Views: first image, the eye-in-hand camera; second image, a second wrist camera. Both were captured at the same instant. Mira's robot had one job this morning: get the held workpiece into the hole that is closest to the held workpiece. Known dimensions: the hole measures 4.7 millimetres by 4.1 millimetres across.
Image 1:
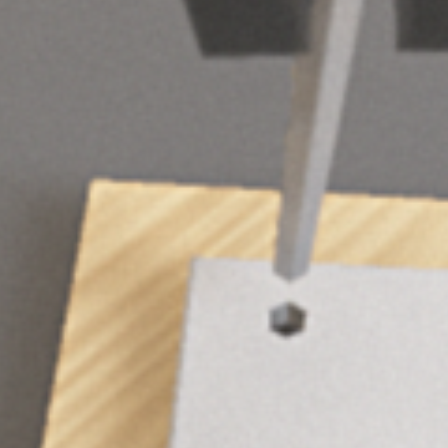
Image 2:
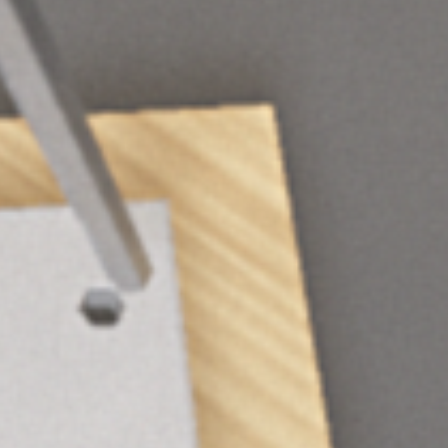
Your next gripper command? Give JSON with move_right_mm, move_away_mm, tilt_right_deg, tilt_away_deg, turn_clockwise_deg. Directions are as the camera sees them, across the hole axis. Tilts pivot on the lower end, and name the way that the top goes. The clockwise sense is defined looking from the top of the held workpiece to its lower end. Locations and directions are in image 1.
{"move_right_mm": 0.0, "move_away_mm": -2.3, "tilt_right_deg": -1, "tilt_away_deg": 13, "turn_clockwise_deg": 1}
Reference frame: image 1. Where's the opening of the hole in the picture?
(287, 319)
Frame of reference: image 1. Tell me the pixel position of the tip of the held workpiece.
(290, 264)
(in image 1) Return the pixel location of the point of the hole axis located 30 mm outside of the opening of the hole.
(298, 164)
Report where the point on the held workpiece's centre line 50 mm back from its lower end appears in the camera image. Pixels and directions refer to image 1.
(322, 57)
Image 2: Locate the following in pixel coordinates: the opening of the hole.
(102, 306)
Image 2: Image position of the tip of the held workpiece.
(131, 274)
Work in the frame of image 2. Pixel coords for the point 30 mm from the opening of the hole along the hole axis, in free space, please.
(119, 170)
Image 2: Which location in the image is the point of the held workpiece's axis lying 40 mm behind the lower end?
(38, 80)
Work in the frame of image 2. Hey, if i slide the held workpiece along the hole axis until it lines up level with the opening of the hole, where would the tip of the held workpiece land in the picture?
(126, 305)
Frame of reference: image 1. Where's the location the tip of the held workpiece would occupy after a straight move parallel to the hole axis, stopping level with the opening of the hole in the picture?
(288, 300)
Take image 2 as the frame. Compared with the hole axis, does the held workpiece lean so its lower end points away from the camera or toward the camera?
away
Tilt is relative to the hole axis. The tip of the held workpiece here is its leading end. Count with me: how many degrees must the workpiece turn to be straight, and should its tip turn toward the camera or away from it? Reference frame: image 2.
4 degrees, toward the camera.
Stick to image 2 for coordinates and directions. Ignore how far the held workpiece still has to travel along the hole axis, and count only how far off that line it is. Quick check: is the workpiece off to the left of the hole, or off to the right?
It's off to the right.
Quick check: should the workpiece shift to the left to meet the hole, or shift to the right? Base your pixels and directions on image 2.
It should shift to the left.
